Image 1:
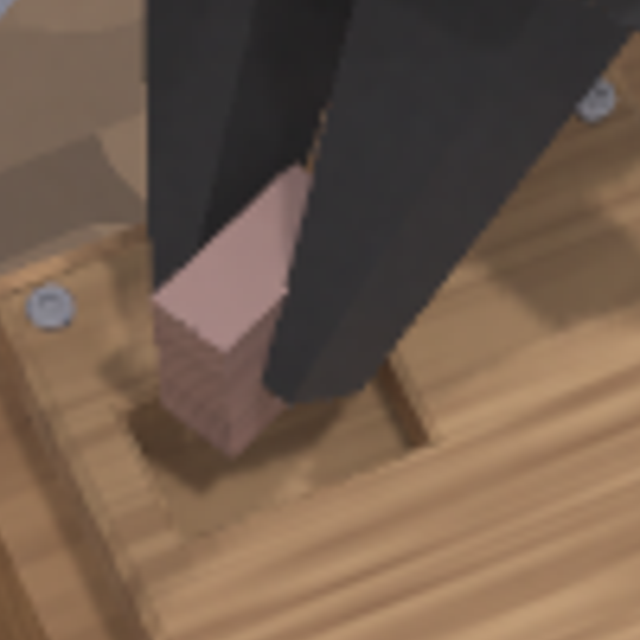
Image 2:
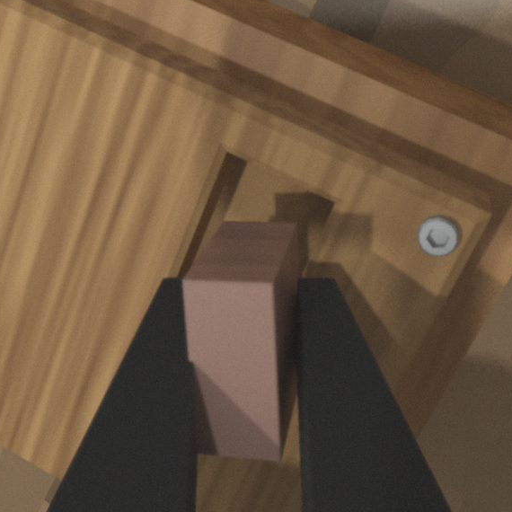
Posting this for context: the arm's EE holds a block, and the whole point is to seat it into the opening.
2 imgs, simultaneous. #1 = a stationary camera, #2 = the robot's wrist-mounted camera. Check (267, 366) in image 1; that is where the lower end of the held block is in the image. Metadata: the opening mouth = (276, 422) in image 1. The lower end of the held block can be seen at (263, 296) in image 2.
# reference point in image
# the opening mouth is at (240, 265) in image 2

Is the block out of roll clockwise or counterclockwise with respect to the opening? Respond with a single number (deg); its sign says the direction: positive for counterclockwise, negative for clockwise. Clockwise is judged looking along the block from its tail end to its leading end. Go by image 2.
24.6
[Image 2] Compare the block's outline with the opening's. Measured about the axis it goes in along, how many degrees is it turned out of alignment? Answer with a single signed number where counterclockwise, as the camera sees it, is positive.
+24.6 degrees
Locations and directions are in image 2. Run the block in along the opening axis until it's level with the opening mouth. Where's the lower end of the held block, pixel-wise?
(269, 288)
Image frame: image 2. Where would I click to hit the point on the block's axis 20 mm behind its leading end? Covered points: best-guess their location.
(235, 365)
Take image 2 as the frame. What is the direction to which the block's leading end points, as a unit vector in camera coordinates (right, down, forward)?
[0.21, -0.25, 0.94]
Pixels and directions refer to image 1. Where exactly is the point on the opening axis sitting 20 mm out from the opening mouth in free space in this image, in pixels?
(274, 335)
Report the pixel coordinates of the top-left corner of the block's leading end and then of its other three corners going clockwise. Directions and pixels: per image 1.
(162, 407), (301, 274), (372, 325), (233, 459)
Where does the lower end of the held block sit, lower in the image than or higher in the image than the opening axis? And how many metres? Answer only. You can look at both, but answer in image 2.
Lower, 0.0032 m
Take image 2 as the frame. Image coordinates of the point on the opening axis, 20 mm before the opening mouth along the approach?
(198, 319)
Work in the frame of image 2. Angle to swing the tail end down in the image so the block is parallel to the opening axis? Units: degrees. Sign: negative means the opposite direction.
-2.0
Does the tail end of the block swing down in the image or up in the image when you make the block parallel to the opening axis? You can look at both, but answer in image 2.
Up
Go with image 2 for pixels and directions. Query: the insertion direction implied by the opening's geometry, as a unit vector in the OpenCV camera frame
[0.28, -0.21, 0.93]
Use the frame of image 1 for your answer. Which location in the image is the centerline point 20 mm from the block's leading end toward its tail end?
(260, 266)
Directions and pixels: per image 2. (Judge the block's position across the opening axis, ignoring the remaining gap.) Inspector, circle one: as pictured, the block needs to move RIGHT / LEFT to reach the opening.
Left
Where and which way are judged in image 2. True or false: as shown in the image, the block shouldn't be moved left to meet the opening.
False
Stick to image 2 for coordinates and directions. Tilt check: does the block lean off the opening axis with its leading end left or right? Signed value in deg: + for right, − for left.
-4.3
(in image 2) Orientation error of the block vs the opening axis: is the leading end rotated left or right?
Left
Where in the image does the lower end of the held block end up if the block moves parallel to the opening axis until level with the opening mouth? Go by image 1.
(267, 380)
